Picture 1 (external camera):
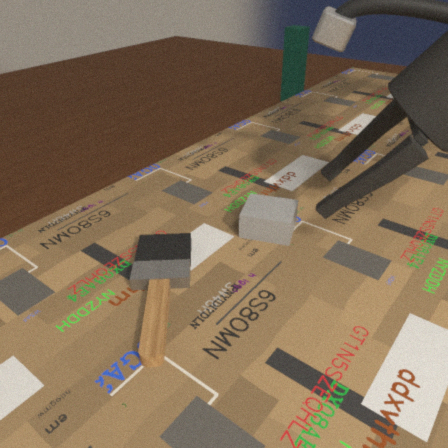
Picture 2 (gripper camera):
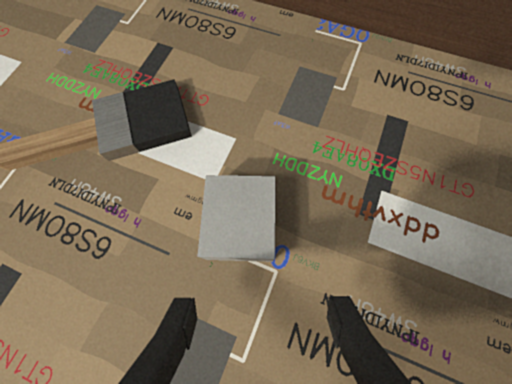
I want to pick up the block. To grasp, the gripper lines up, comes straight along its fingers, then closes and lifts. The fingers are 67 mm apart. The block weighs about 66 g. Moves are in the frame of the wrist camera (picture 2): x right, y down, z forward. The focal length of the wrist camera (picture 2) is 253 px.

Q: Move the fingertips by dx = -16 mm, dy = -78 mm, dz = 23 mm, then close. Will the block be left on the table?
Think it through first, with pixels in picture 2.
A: Open fingertips: [179, 161] and [290, 159]
Their height above the table: 50 mm
Way in: clear.
Between the pads: nothing. They close 26 mm to the side of it.
Answer: Yes
